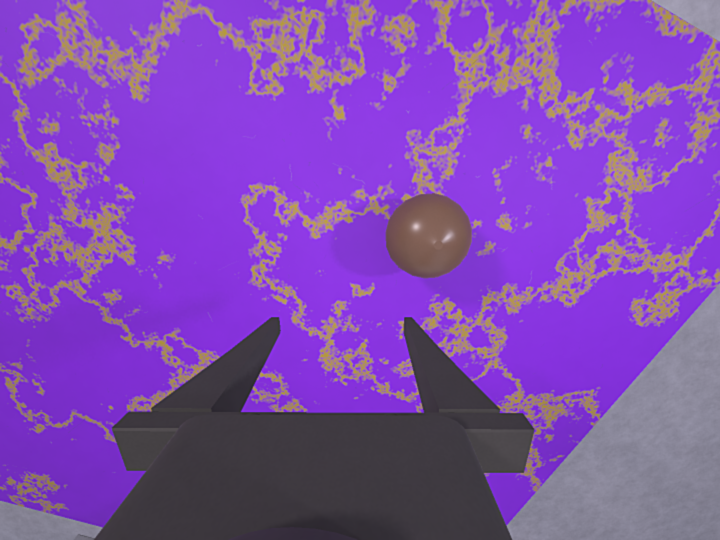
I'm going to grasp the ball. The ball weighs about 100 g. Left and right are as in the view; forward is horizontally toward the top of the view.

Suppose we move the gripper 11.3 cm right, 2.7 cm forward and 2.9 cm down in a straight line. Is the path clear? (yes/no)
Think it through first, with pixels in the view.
Path of the gripper's tip: (341, 324) to (543, 256)
Height above the table: 13.7 cm to 10.8 cm
Nothing is in the way.
Answer: yes
